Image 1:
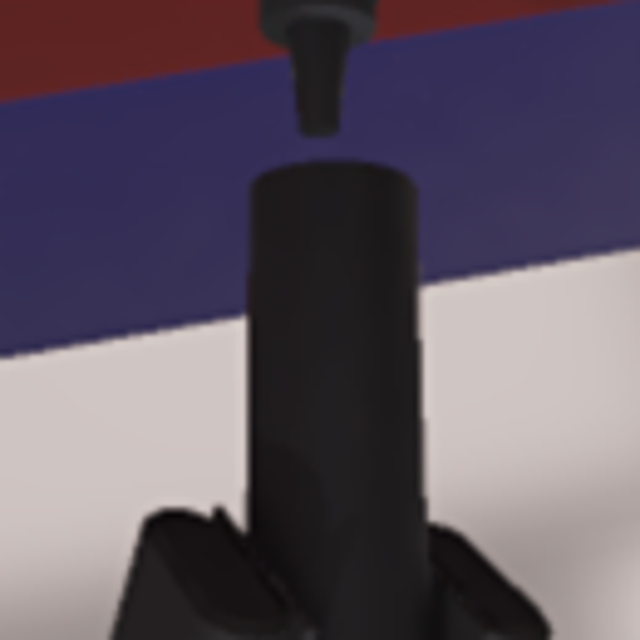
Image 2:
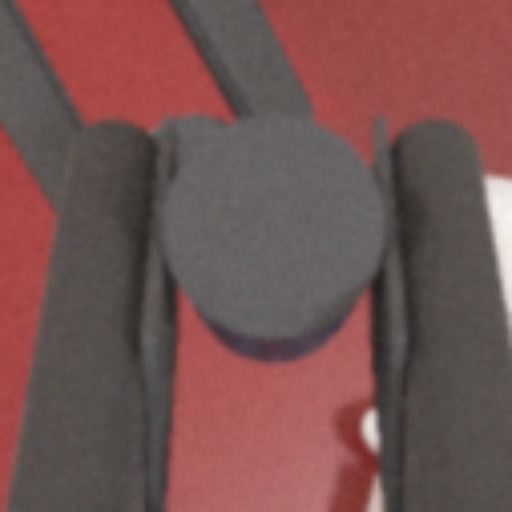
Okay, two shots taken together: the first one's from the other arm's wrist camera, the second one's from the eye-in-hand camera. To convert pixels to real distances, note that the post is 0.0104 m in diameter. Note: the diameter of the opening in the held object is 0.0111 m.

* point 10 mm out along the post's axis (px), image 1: [319, 256]
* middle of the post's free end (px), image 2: [187, 155]
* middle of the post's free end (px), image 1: [319, 131]
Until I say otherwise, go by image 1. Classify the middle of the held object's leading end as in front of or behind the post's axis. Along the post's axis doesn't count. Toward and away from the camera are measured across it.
behind
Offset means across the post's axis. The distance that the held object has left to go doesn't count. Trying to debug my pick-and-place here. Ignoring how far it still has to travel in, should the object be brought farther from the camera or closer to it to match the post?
Closer
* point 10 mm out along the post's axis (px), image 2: [183, 141]
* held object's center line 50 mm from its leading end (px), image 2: [274, 231]
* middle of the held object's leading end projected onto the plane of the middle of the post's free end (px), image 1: [332, 184]
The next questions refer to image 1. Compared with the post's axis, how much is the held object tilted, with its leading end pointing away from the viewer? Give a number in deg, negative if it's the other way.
0
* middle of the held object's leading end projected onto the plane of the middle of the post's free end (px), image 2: [274, 280]
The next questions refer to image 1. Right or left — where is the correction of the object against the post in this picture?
Left
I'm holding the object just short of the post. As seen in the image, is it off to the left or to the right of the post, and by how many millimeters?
To the right, 1 mm
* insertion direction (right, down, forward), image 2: [0.00, 0.14, 0.99]
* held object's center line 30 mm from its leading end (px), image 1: [336, 551]
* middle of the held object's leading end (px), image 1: [332, 186]
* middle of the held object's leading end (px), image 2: [274, 280]
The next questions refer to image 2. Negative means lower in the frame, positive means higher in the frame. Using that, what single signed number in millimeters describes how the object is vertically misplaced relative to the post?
-11 mm
